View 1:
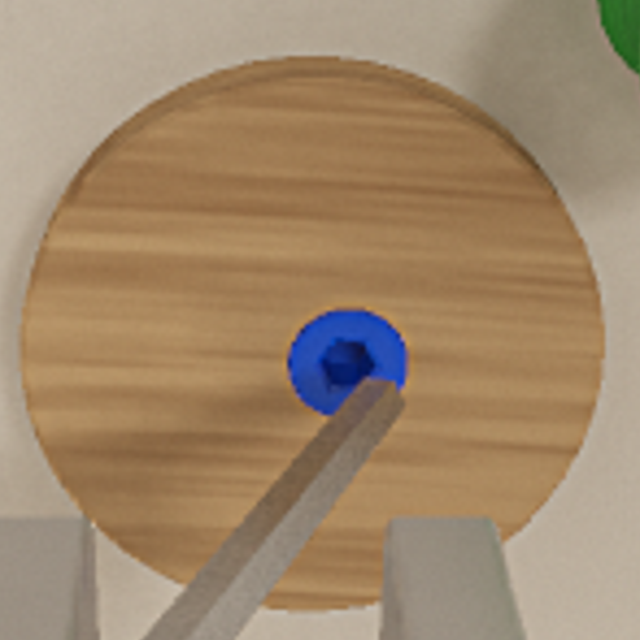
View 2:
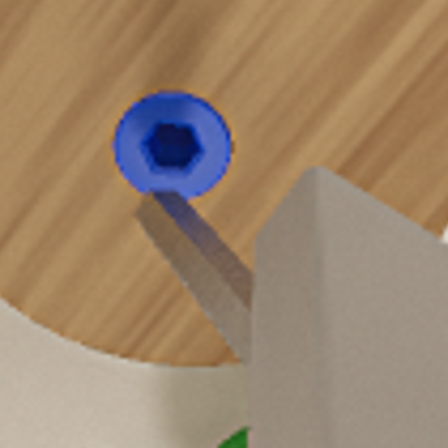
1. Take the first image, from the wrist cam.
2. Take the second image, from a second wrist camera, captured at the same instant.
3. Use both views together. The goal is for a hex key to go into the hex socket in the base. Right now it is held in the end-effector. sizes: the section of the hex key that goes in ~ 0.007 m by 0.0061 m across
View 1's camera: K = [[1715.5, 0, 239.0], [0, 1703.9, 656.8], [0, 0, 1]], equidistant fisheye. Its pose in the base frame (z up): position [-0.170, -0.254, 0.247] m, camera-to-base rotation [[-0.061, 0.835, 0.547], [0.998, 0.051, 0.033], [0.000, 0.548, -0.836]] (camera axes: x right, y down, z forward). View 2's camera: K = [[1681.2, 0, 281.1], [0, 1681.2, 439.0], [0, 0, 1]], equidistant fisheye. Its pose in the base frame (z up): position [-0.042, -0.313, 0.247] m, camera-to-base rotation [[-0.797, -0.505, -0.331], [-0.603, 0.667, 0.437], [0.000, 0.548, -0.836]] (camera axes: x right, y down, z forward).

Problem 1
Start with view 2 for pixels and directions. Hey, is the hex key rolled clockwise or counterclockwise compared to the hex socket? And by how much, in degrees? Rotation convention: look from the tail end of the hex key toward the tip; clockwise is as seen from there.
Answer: 3° counterclockwise
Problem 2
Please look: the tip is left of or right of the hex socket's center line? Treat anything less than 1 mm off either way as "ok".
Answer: ok
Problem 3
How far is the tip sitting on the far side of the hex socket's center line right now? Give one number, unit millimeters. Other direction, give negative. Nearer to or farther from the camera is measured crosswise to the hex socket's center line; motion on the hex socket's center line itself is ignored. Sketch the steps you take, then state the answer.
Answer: View 2: tip at (161, 212), hex socket at (172, 149)
View 1: tip at (378, 401), hex socket at (348, 366)
Let g be the gap along the axis, d the offset away from view 2's camera, and s the offset to the right in view 2
s ≈ -0.2 mm
In view 2 it looks 8.1 mm out along the axis: 0.4 g + 0.92 d = 8.1
In view 1 it looks 4.7 mm out along the axis: 0.4 g - 0.24 d - 0.88 s = 4.7
Solving: g = 13.2 mm, d = 3.1 mm
Answer: 3.1
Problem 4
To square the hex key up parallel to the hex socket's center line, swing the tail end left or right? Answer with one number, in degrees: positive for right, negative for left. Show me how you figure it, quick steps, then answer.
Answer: Tip at (161, 212)
30 mm back along its center line: (214, 277)
If it were straight, that would be at (144, 330)
The difference has a component of 61.9 px right
At about 9.17 px/mm, that's 61.9 / 9.17 = 6.8 mm
Its tail end leans asin(6.8 / 30) = 13° that way, so its tip points left
Answer: -13
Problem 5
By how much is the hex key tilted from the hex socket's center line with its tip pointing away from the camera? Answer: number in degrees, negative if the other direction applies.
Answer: 14
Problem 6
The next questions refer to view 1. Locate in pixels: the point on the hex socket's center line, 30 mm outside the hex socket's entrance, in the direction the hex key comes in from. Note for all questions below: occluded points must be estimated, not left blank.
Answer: (363, 471)
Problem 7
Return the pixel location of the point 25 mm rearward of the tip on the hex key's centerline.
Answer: (326, 468)
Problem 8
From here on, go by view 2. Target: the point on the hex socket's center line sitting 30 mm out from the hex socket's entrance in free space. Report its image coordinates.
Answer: (157, 252)
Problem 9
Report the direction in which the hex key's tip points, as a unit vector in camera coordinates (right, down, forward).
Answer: [-0.26, -0.36, 0.90]
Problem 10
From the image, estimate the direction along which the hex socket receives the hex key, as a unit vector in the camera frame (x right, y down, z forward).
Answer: [0.00, -0.55, 0.84]
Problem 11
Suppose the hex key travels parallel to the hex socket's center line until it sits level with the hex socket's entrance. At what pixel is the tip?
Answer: (167, 170)
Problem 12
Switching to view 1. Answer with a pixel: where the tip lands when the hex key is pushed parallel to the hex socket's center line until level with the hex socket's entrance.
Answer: (371, 359)
